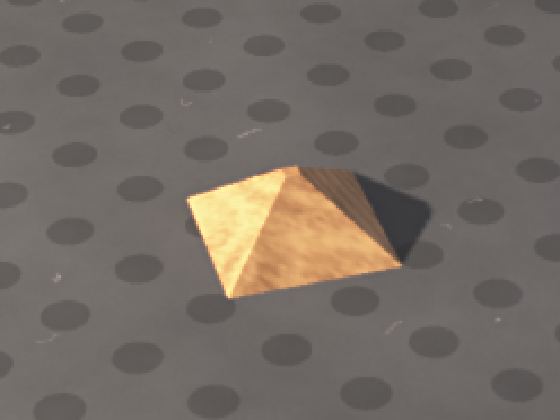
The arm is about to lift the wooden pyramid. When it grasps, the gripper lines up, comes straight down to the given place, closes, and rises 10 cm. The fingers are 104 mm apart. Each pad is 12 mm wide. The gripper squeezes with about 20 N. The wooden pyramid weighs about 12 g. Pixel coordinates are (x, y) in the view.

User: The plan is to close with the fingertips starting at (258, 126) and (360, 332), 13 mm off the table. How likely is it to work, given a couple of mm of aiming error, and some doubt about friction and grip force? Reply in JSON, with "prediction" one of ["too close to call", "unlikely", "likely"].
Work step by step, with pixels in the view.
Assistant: Way in: clear.
The fingers overlap it by 8 mm from their tips.
They meet a corner or a slope.
That's too steep for friction to hold.
Answer: {"prediction": "unlikely"}
